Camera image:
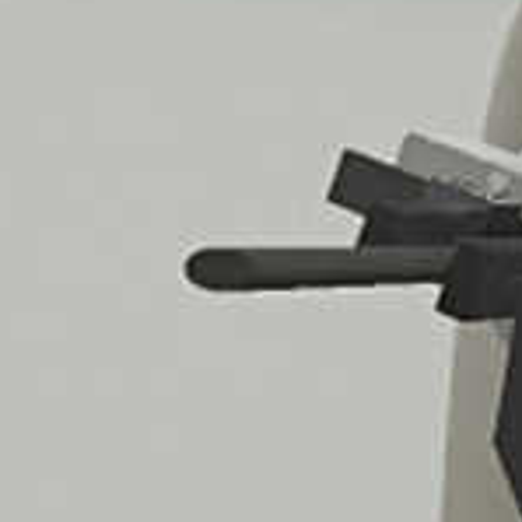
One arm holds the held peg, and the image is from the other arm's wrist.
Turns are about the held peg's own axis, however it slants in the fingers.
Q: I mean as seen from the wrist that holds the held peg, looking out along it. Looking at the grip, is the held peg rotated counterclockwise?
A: No
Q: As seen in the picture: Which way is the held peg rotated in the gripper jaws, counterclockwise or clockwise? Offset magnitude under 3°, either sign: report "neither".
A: Counterclockwise
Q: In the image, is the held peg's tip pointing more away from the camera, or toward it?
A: Toward
